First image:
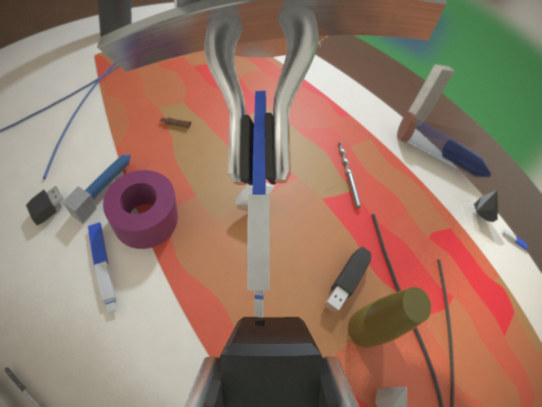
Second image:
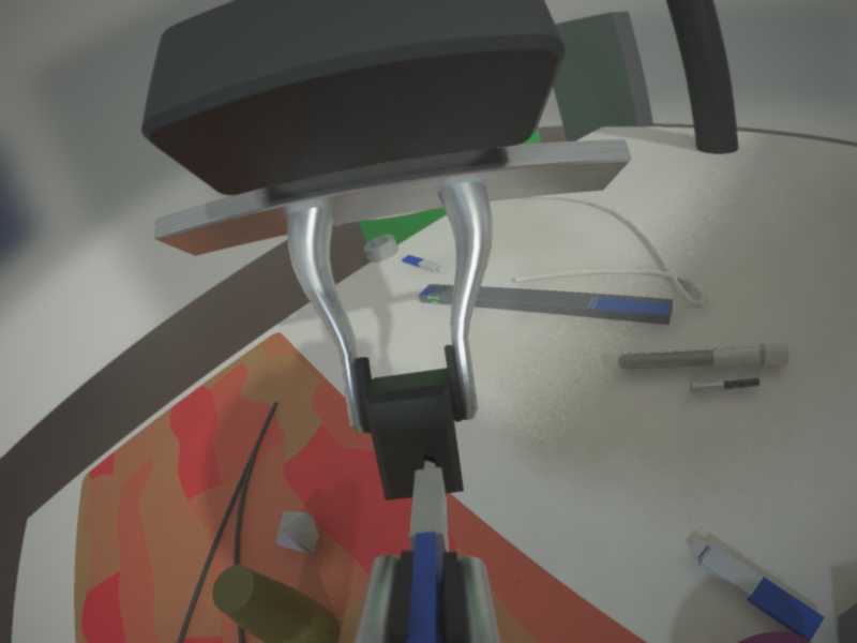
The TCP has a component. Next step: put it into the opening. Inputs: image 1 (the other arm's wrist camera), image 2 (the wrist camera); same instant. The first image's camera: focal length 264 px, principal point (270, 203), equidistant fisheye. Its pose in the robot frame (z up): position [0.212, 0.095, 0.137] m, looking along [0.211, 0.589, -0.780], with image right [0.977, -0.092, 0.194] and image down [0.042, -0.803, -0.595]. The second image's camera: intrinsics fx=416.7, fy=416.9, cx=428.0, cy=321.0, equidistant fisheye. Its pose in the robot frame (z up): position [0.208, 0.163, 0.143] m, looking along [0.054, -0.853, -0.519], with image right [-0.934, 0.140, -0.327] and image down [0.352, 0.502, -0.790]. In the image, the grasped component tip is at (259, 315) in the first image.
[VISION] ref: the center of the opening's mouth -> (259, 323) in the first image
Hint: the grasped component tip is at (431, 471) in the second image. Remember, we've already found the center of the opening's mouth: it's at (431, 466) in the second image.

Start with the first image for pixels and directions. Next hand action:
It's lined up and straight, so guide it straight in.
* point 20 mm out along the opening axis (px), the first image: (259, 239)
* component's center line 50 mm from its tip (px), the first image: (260, 117)
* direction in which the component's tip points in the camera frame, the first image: [0.00, 0.98, -0.20]
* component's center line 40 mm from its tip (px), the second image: (428, 612)
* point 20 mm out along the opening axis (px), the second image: (429, 518)
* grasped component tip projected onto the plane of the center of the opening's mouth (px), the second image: (431, 466)
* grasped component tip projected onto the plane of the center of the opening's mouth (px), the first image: (259, 322)
